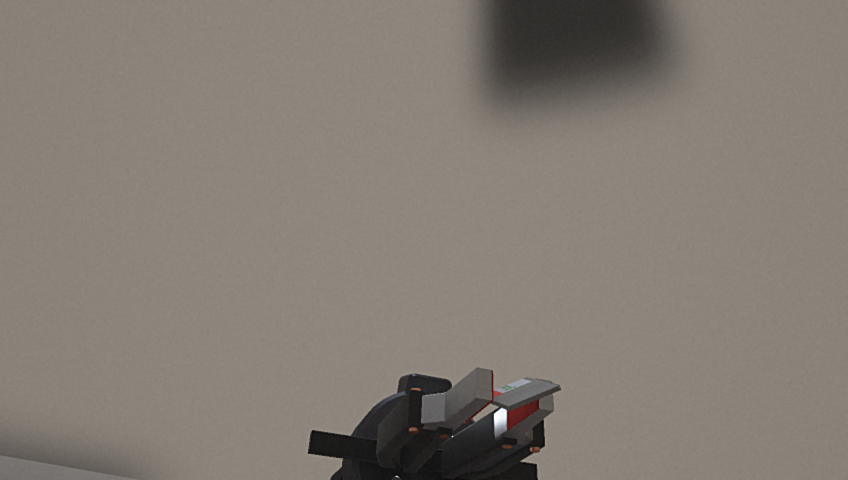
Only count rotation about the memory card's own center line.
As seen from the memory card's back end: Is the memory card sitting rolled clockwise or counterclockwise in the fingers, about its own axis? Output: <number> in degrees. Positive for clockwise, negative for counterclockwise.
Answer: +30
